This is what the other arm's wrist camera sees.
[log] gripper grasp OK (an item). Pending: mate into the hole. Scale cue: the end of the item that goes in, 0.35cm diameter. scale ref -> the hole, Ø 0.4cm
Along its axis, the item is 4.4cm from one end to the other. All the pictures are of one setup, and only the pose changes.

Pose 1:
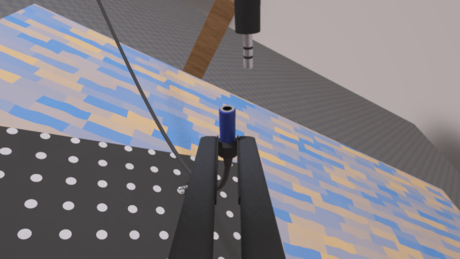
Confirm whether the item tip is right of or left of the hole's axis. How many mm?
Right, 8.4 mm
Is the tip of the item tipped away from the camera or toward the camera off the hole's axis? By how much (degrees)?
Toward, 2°
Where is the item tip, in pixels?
x=248, y=68
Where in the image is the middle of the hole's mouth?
x=227, y=108
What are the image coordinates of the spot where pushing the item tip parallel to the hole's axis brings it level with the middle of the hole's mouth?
x=247, y=106

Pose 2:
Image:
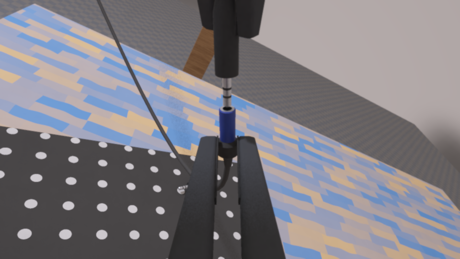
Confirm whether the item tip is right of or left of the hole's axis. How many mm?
0.0 mm
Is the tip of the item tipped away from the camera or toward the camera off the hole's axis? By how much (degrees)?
0°
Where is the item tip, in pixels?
x=227, y=105
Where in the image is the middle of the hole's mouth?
x=227, y=108
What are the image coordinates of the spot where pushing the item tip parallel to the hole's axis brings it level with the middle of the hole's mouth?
x=227, y=108

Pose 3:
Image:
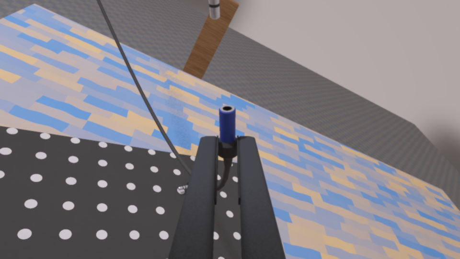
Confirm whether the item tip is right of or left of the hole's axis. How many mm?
Left, 3.8 mm
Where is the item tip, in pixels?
x=215, y=17
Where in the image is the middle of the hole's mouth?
x=227, y=108
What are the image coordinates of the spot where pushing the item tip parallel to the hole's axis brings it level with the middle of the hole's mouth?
x=218, y=108
